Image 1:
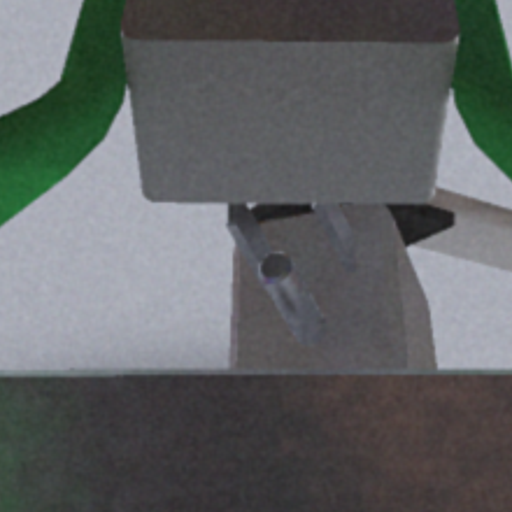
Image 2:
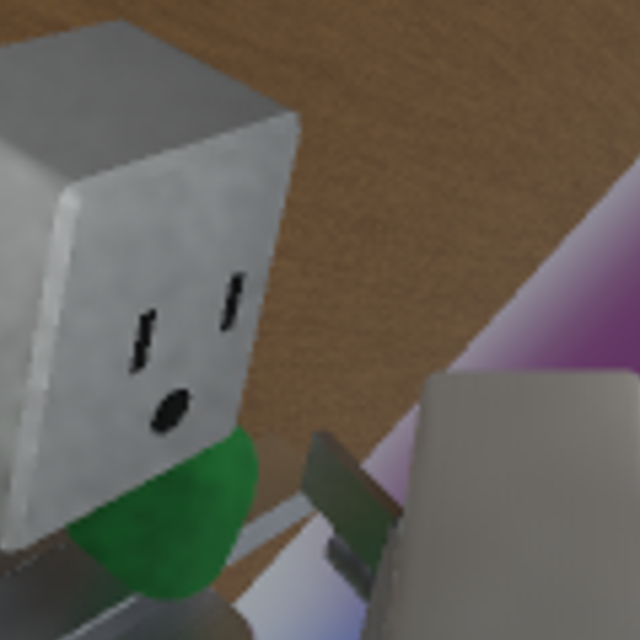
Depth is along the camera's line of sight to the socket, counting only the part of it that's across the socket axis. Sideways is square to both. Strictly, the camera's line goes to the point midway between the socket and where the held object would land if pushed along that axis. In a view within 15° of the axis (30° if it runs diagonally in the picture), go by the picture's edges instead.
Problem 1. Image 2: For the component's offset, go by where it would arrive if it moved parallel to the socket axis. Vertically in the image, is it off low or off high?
Low
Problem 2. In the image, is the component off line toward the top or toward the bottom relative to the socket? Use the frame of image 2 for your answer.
Toward the bottom
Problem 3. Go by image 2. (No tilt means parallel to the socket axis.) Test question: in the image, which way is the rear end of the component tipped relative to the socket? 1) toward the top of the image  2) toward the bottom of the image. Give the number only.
2
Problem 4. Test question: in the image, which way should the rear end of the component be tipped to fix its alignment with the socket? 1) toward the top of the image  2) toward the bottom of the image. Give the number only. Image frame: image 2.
1
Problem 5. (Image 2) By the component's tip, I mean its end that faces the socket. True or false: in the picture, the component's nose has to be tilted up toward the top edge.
False
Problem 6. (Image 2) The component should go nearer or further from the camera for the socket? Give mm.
Further, 1.1 mm.
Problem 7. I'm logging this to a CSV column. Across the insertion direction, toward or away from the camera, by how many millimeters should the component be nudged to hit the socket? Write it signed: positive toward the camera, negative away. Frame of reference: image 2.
-1.1
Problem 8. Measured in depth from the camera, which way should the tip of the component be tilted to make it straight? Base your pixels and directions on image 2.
Toward the camera
